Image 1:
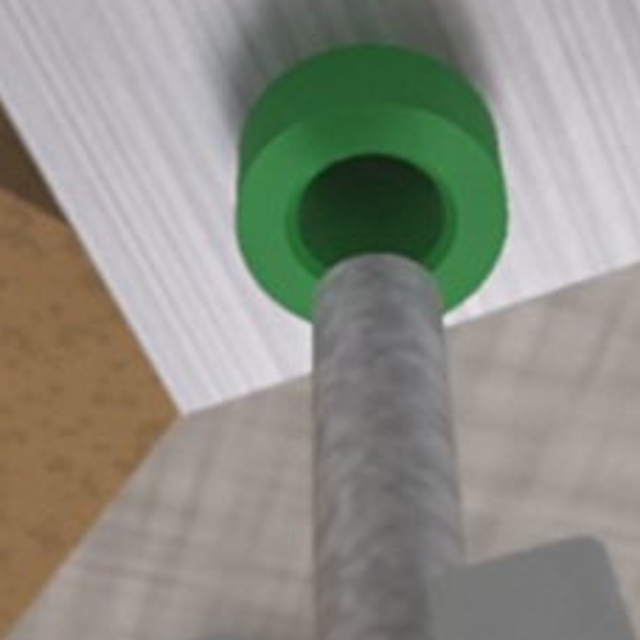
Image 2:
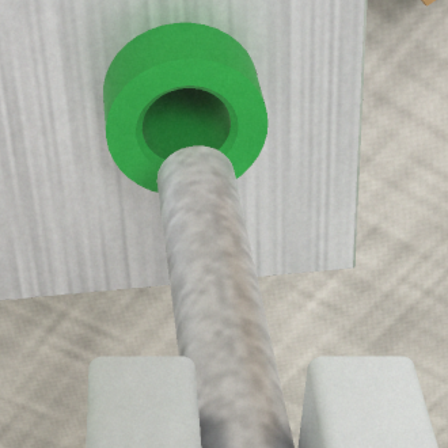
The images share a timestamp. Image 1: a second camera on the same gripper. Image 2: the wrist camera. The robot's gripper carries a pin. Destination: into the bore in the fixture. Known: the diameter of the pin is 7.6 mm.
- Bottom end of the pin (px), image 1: (376, 308)
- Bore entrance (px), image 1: (371, 223)
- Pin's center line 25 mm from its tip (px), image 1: (391, 600)
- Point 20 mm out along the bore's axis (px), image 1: (381, 419)
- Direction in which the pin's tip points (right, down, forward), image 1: [0.05, -0.57, 0.82]
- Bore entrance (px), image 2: (187, 130)
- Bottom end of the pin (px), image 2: (195, 178)
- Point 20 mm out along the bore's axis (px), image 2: (207, 249)
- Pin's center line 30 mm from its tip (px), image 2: (233, 400)
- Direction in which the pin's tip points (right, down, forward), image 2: [-0.05, -0.58, 0.81]
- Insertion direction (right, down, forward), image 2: [-0.05, -0.58, 0.81]
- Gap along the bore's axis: 9.1 mm
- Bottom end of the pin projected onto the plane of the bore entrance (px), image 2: (187, 128)
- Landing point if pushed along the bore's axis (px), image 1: (372, 226)
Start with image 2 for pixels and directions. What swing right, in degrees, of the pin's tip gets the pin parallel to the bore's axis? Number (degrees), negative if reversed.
0
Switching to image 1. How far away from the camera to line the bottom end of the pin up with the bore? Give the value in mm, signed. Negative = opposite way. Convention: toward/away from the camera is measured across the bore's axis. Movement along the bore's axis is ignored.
-0.2
